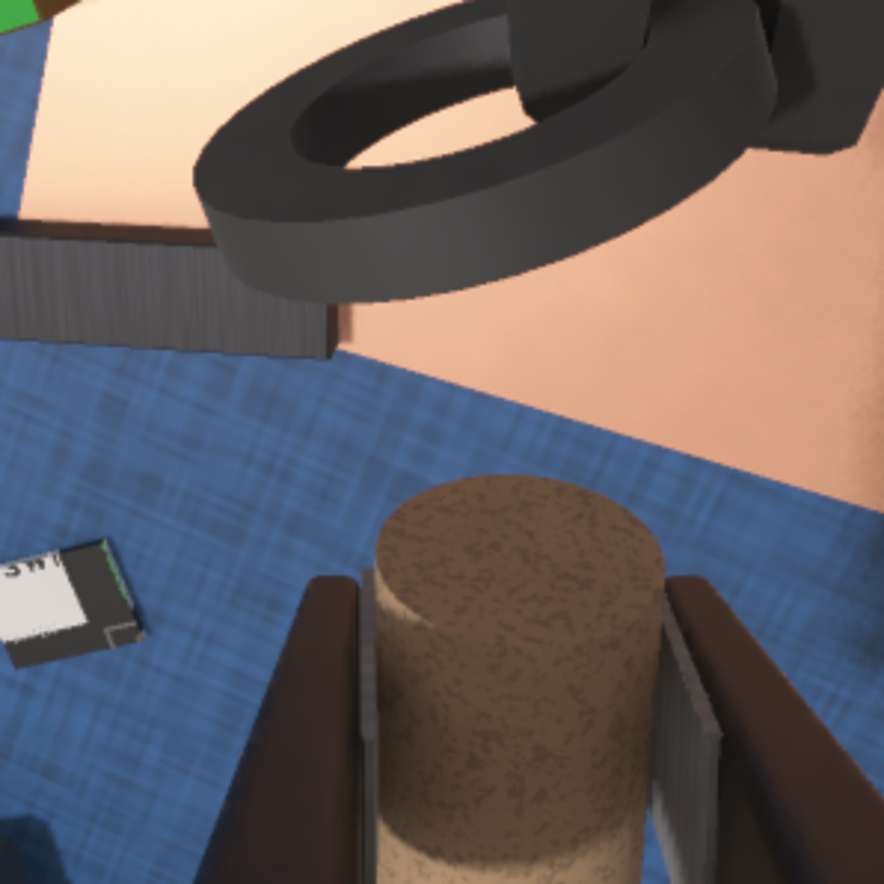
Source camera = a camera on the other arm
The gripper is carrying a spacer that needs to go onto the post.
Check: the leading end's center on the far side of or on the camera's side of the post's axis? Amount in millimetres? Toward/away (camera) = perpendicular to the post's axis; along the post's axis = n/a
Camera's side, 8.5 mm
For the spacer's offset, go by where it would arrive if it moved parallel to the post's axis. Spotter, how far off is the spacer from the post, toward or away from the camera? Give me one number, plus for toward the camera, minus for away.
+8.5 mm
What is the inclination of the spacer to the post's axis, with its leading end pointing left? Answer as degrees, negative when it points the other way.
-19
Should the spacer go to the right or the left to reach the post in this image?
The right
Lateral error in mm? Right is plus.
-3.0 mm
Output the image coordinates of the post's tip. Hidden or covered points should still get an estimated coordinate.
(519, 553)
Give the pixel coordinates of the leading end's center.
(490, 156)
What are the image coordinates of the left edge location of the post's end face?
(376, 543)
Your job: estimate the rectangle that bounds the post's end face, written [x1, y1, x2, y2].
[376, 474, 664, 646]
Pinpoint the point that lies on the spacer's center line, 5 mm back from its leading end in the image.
(467, 86)
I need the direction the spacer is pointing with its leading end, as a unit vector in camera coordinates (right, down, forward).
[0.32, 0.90, 0.30]
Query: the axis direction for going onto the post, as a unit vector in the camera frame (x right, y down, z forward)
[0.00, 0.95, 0.32]
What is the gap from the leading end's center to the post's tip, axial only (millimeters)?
35.7 mm
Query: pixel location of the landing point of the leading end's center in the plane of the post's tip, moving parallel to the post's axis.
(476, 620)
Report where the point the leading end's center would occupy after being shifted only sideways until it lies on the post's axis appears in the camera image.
(537, 115)
